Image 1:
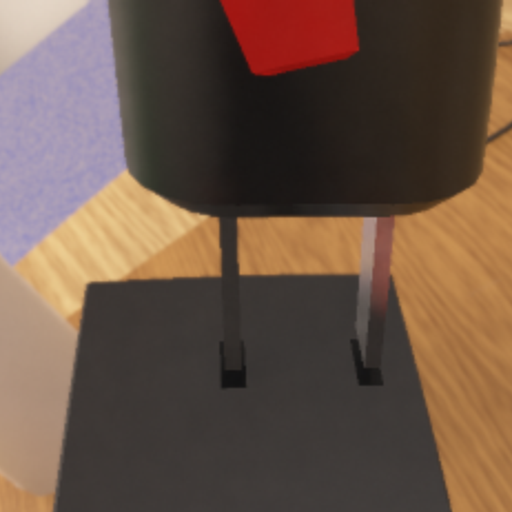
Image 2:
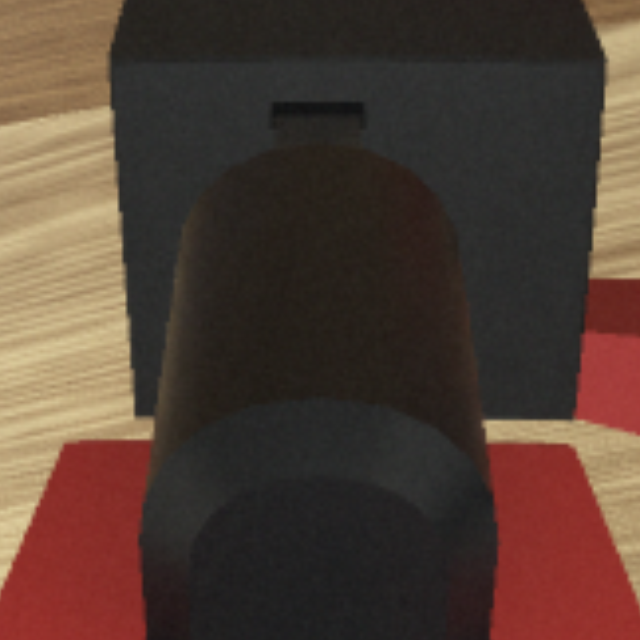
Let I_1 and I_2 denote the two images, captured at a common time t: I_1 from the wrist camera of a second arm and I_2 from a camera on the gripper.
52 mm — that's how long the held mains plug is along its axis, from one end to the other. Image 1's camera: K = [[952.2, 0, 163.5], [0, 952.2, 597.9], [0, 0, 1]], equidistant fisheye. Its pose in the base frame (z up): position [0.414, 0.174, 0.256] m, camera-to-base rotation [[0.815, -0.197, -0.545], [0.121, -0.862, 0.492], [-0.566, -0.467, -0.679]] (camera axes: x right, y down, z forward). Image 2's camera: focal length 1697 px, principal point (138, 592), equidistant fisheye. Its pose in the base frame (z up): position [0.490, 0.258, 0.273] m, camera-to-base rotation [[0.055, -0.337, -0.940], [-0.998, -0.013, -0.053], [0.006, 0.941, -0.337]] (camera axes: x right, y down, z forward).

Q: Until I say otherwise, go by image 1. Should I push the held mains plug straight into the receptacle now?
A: Yes. It's lined up and straight, so guide it straight in.
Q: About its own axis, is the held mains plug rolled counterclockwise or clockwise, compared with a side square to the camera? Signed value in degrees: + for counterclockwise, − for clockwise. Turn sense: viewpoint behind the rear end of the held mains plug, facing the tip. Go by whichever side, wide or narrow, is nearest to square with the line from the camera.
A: 6
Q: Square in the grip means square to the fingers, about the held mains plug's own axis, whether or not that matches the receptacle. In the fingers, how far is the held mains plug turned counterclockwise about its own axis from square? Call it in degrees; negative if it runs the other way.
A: 0
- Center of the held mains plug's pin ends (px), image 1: (300, 350)
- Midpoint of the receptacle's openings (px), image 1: (299, 362)
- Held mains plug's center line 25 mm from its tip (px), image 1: (305, 104)
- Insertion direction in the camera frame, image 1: [0.07, 0.60, 0.80]
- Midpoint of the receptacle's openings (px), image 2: (318, 190)
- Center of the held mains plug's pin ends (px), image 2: (318, 198)
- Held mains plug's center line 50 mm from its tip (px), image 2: (318, 631)
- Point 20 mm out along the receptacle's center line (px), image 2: (319, 322)
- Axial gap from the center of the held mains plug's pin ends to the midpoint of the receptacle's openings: 1 mm
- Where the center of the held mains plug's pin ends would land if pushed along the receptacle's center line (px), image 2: (318, 190)
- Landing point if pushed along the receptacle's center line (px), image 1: (299, 362)
